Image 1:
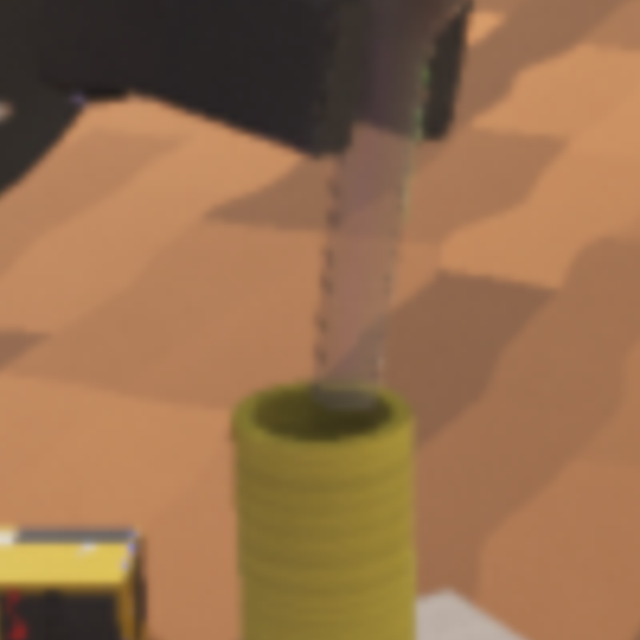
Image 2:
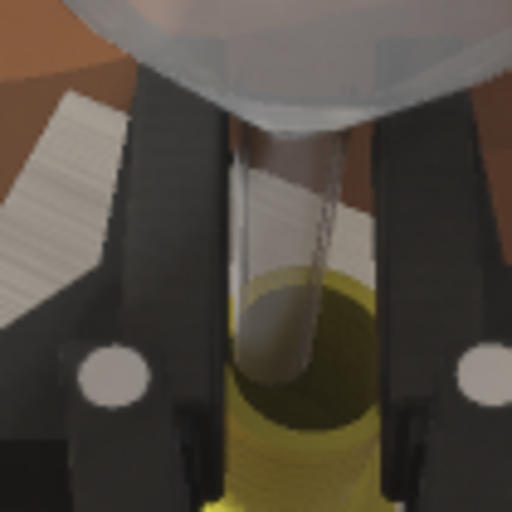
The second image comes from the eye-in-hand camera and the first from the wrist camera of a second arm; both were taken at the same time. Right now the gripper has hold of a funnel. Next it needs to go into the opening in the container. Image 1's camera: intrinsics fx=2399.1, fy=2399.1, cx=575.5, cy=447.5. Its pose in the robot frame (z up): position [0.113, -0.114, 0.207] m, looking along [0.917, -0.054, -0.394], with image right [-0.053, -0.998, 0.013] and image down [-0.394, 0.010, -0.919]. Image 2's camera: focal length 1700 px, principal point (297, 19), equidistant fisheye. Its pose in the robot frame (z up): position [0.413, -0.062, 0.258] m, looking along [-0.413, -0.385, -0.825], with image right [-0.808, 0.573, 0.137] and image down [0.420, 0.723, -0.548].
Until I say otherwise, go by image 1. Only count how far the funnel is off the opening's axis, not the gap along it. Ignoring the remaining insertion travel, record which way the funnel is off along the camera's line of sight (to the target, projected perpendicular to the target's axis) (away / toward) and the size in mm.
Away, 2.9 mm
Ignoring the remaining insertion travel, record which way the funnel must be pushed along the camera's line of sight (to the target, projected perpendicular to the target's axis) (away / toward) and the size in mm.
Toward, 2.9 mm
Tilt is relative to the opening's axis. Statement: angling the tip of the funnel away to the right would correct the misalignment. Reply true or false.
true
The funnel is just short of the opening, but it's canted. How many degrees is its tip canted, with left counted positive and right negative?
+8°
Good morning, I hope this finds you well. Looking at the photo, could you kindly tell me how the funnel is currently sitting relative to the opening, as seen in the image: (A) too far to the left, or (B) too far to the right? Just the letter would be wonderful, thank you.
B
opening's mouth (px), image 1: (321, 413)
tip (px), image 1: (343, 397)
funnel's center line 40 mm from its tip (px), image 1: (387, 47)
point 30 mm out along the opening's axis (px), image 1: (313, 149)
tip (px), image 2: (271, 351)
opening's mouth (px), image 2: (309, 356)
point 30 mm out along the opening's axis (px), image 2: (362, 221)
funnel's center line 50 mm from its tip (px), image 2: (303, 20)
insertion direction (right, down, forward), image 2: [-0.14, 0.55, 0.83]
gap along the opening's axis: 0.6 mm
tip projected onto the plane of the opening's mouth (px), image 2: (270, 353)
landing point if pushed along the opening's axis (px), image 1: (343, 402)
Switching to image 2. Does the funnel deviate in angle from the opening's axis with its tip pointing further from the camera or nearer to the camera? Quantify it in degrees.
nearer, 5 deg
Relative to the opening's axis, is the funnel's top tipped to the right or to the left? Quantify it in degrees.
left, 6 deg
